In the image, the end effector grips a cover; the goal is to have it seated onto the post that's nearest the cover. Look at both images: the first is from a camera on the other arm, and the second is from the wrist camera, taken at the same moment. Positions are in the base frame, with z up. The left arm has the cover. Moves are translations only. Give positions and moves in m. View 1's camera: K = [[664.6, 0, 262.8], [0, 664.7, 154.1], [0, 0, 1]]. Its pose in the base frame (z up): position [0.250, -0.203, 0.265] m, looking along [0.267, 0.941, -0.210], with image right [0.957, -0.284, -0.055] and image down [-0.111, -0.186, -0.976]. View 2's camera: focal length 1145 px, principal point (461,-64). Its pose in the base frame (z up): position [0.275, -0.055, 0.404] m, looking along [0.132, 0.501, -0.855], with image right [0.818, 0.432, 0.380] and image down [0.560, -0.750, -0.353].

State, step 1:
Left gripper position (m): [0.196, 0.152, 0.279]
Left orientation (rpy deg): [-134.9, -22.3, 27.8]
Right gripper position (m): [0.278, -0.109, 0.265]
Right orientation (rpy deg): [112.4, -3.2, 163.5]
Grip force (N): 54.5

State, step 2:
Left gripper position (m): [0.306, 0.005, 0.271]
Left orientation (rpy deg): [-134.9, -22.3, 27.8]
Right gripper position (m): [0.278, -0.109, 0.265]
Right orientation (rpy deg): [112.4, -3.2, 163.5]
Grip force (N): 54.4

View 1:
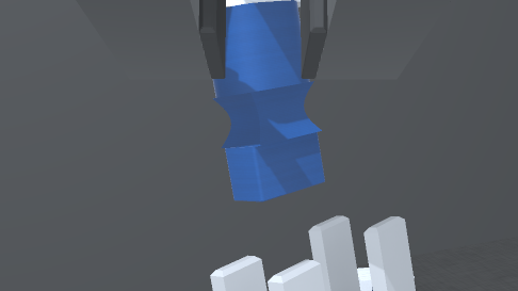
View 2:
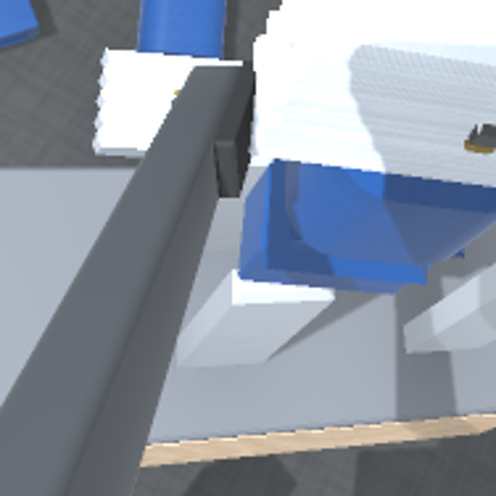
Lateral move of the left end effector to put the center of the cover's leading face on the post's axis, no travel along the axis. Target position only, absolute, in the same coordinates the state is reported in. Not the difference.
[0.306, 0.005, 0.271]
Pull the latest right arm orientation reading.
[112.4, -3.2, 163.5]
